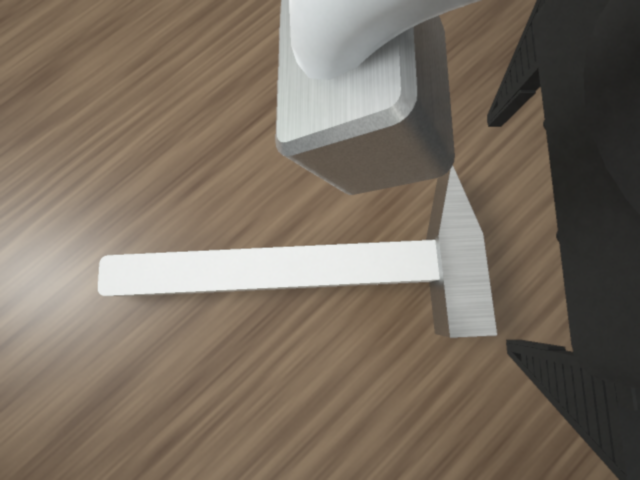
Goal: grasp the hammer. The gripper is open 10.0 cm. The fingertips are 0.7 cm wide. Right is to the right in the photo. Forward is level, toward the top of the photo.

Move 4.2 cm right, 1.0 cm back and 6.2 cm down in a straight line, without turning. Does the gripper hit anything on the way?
No
